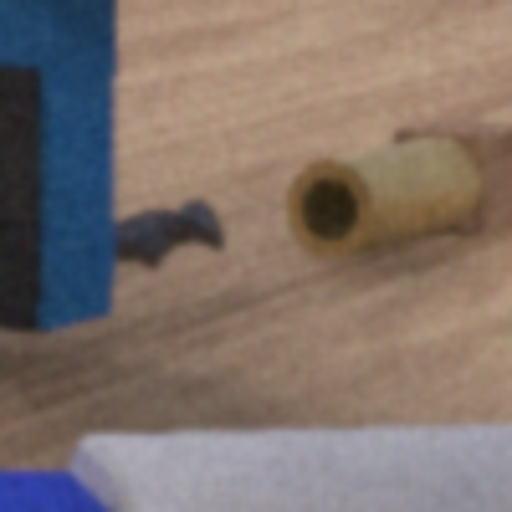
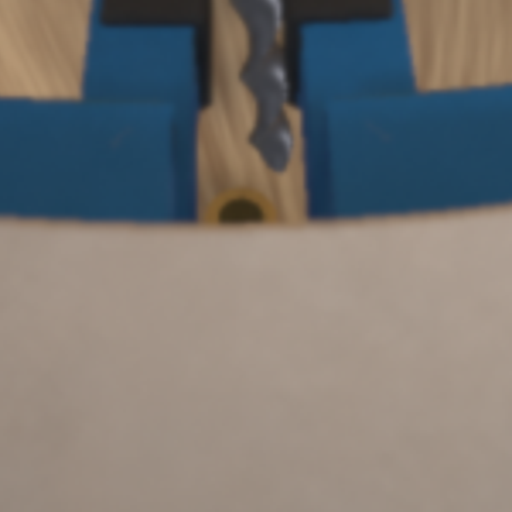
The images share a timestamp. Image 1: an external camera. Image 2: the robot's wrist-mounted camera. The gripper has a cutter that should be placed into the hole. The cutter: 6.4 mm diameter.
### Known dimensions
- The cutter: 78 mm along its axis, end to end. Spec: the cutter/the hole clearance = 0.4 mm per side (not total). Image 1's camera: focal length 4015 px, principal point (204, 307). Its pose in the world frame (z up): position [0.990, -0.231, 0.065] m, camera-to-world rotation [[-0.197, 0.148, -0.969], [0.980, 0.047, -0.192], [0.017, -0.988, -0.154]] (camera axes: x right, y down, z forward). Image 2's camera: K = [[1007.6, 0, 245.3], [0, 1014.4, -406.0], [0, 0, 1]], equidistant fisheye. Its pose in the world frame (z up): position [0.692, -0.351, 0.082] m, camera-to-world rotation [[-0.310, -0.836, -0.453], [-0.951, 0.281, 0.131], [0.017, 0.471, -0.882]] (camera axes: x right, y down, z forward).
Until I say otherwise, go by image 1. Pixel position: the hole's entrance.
(329, 209)

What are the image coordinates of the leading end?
(208, 225)

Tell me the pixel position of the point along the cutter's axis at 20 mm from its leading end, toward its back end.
(126, 247)

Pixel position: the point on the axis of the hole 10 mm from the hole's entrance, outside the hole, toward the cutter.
(288, 219)

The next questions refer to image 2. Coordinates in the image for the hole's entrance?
(241, 217)

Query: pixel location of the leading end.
(271, 156)

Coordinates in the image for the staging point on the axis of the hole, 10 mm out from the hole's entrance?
(239, 189)

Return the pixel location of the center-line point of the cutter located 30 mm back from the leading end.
(259, 37)

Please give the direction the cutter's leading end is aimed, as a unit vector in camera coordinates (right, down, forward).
[0.07, 0.88, 0.47]

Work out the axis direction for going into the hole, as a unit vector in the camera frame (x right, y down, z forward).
[0.02, 0.88, 0.47]

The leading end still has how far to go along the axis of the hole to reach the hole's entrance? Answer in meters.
0.0199 m

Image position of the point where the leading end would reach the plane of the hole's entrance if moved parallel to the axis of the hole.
(271, 216)

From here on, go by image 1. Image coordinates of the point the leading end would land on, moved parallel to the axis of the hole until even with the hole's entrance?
(292, 206)

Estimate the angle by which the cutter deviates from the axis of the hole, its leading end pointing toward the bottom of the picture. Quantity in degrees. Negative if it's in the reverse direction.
-1

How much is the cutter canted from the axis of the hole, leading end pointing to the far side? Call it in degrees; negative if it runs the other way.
3

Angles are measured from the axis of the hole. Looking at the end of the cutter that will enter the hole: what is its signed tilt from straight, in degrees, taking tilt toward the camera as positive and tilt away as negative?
-3°

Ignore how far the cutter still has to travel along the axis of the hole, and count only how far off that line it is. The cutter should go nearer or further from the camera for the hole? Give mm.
Nearer, 4.6 mm.

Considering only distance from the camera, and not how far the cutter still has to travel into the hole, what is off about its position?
It is too far from the camera

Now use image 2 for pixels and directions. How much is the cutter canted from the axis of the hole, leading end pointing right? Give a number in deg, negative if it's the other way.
3

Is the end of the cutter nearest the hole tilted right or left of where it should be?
right
